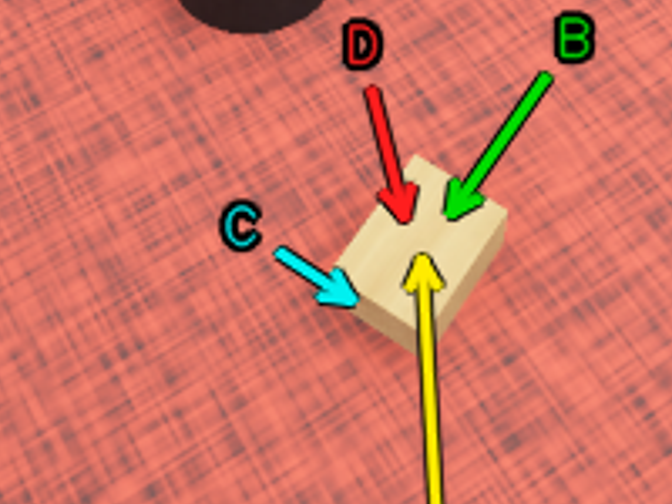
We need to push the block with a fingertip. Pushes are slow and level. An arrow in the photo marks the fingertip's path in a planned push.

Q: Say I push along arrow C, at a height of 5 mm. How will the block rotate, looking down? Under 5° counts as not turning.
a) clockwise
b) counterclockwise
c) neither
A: b
